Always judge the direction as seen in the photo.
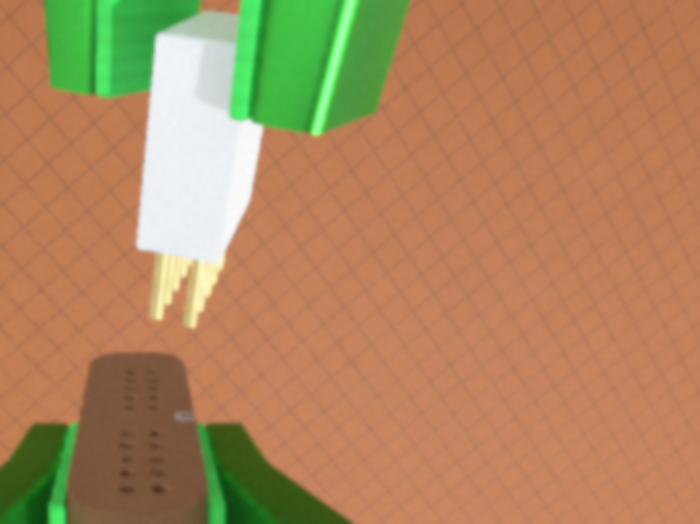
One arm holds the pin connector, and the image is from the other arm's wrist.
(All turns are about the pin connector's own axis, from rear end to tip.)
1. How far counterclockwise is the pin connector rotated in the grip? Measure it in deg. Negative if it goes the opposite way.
+19

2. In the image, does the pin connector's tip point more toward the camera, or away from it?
Away
